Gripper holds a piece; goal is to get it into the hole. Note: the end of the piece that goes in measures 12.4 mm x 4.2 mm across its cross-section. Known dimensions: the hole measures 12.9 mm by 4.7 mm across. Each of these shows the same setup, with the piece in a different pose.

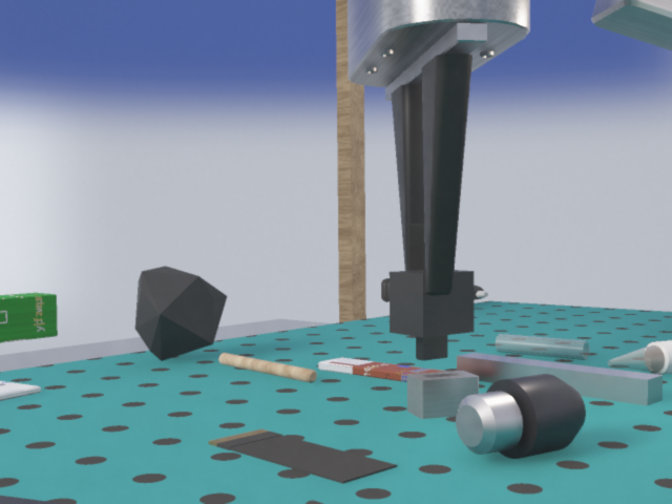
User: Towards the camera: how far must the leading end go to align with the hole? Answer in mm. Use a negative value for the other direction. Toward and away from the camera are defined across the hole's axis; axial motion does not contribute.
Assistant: 35
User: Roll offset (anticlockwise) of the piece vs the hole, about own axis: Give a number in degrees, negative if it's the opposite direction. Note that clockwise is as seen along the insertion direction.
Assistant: 18.3
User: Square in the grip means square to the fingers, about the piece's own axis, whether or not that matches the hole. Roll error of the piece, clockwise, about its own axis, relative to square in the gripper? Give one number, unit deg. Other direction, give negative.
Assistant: -28.9
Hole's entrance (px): (442, 375)

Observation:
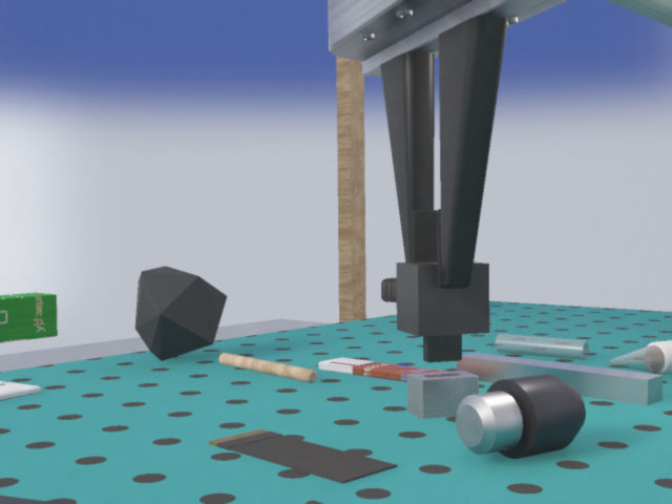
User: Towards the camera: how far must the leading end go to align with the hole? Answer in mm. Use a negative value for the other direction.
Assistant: 0
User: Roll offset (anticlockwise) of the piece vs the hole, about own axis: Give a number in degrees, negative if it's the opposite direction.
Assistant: 0.0
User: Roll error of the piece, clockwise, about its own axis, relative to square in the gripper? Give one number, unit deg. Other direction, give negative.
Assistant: 0.0
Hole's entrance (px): (442, 375)

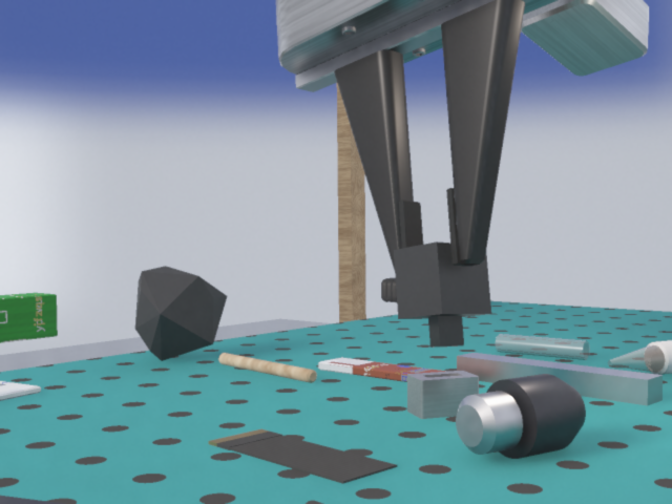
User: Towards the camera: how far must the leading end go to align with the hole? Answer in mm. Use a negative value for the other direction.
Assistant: -5
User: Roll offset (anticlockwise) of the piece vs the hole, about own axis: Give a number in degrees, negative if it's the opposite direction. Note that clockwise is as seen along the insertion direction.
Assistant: 25.5
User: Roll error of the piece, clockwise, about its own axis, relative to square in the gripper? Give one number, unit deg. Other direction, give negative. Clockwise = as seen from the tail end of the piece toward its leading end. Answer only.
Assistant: 0.0
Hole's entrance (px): (442, 375)

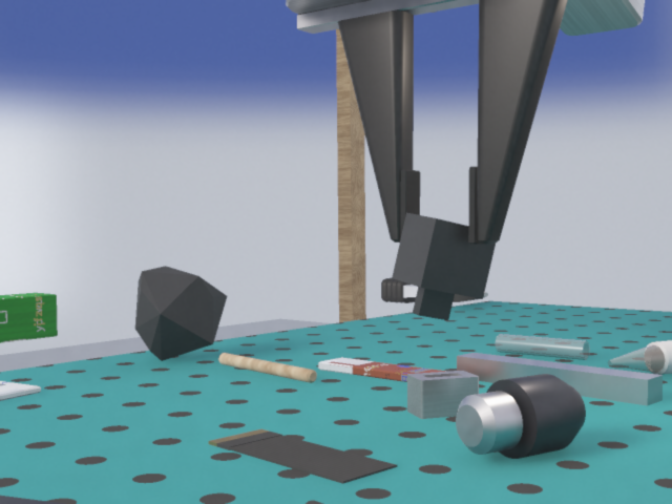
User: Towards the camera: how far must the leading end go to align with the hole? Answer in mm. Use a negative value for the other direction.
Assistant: 4
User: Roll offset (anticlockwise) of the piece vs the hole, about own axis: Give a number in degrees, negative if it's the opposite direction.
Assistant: 8.9
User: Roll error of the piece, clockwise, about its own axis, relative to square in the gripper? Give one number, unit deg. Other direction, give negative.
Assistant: 24.3
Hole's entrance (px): (442, 375)

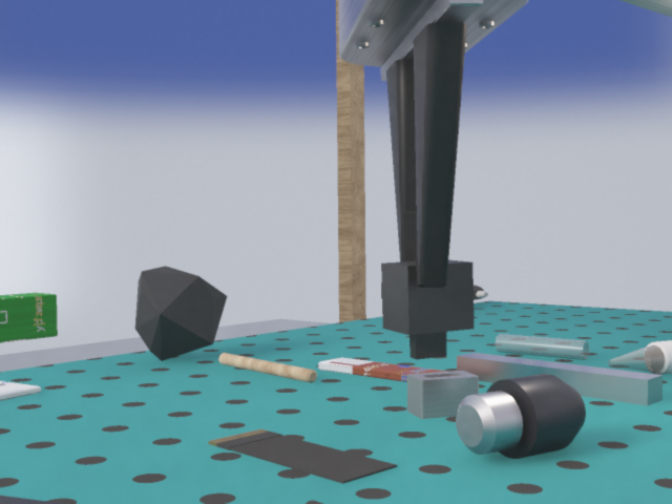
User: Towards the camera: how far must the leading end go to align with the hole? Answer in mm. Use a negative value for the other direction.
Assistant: 9
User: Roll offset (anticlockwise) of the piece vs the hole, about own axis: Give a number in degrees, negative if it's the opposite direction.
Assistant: 6.7
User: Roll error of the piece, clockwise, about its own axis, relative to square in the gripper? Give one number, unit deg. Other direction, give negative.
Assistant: -18.5
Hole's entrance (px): (442, 375)

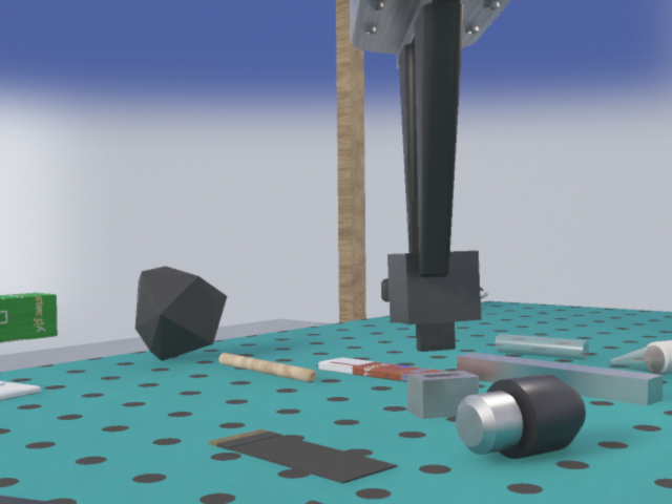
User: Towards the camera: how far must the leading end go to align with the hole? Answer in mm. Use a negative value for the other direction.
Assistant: -1
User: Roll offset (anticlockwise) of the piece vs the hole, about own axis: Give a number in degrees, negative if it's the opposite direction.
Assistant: -2.5
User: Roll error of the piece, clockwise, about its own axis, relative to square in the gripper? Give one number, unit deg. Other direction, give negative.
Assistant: -13.8
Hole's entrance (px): (442, 375)

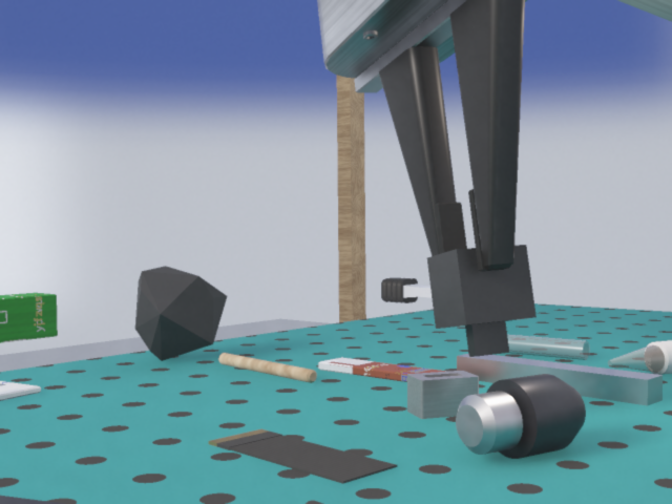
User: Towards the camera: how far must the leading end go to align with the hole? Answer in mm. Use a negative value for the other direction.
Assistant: -17
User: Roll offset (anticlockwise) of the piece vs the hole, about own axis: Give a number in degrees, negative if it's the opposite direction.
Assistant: 5.2
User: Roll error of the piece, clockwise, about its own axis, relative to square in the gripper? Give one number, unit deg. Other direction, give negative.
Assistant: 0.0
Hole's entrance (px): (442, 375)

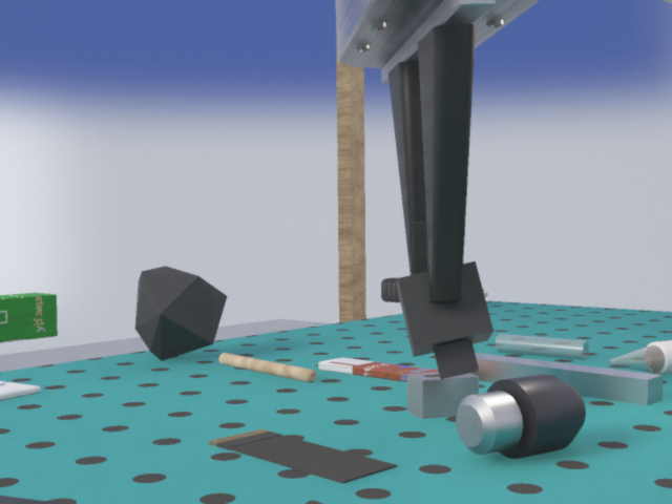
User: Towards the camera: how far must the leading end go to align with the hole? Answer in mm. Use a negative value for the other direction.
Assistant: -15
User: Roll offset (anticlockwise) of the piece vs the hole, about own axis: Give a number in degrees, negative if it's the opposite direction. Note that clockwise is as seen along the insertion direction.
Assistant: -19.6
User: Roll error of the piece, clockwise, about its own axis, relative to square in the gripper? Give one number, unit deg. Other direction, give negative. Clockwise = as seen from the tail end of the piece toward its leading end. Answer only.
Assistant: 6.5
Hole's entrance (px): (442, 375)
